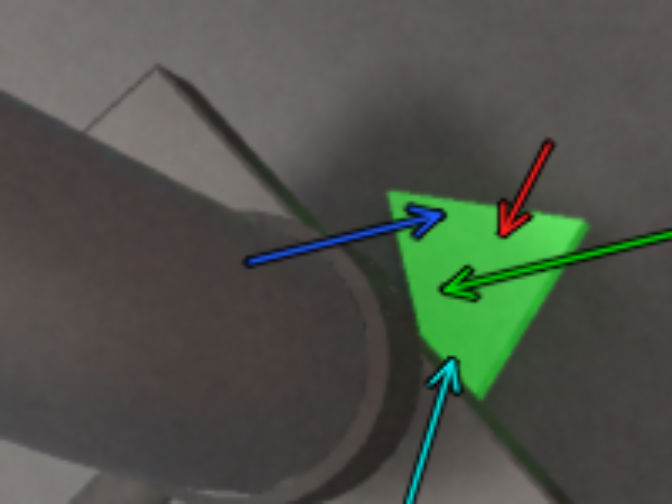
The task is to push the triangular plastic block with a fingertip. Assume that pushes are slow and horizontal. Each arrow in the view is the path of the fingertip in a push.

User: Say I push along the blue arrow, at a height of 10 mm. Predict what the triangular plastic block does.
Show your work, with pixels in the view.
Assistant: The push goes from (249, 262) to (439, 215).
In the view, it goes mostly right.
The center of mass is at (476, 285).
The push's line passes above the center of mass.
Pushing right, above the center of mass, turns it clockwise.
Answer: It slides, and turns clockwise by about 25° (seen from above).
